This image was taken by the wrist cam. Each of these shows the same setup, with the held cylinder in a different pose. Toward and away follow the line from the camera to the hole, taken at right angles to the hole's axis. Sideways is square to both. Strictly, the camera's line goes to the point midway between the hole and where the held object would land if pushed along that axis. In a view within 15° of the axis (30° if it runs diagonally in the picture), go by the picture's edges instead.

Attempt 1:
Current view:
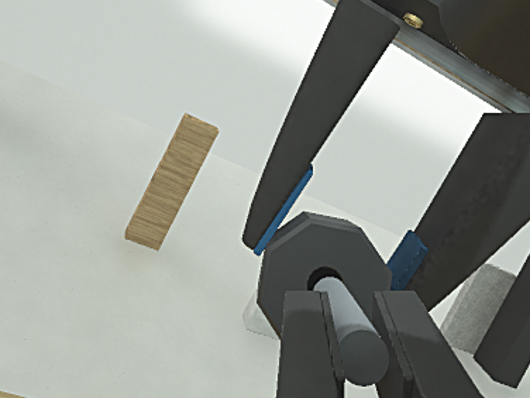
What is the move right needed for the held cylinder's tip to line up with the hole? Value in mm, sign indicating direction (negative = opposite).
0.0
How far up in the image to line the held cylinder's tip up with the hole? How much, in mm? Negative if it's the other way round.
0.0
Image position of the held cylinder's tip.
[330, 295]

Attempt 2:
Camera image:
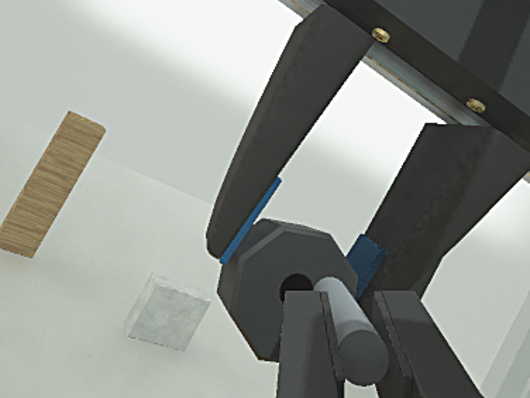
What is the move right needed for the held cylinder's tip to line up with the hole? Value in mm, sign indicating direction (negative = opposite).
-4.3
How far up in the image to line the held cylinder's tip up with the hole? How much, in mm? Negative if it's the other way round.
-1.9
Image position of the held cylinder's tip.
[330, 295]

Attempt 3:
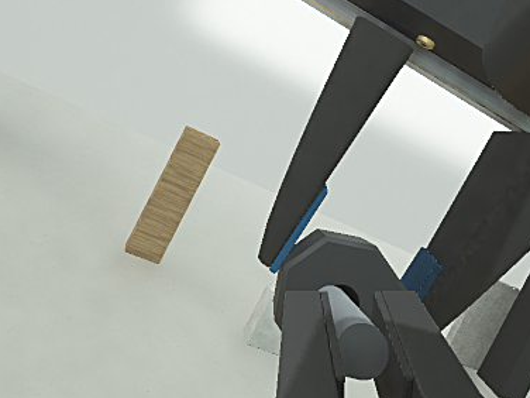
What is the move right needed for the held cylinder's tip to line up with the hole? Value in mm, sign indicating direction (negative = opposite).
4.2
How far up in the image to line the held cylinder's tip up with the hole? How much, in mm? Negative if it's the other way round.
-2.6
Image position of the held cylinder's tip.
[330, 304]

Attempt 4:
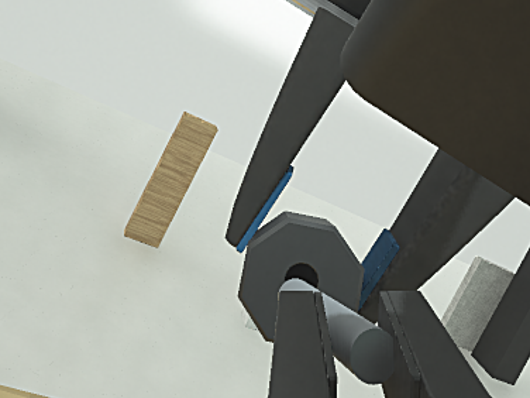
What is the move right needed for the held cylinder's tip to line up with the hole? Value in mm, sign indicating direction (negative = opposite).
2.9
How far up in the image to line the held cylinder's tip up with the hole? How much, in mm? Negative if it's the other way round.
-0.6
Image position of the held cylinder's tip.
[294, 297]

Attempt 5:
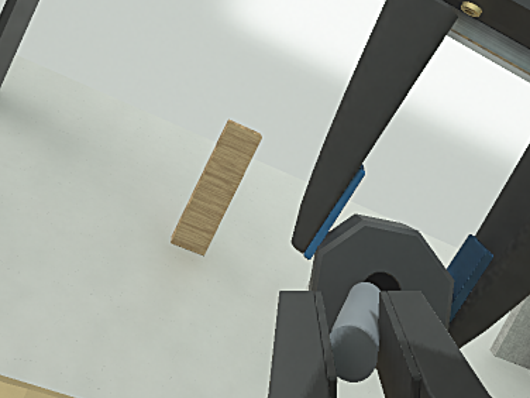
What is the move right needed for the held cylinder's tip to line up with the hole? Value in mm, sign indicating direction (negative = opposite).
3.9
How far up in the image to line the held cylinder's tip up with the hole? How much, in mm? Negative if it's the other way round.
1.1
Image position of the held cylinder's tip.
[366, 300]

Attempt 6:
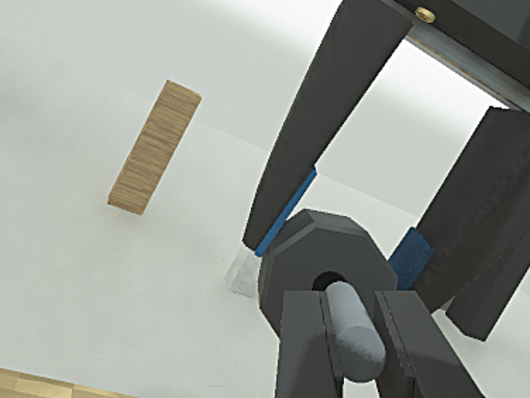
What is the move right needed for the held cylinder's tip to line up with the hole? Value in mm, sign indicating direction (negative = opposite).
-1.1
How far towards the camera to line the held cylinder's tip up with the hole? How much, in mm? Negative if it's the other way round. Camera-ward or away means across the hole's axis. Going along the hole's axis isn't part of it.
0.8
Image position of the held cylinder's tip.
[340, 300]
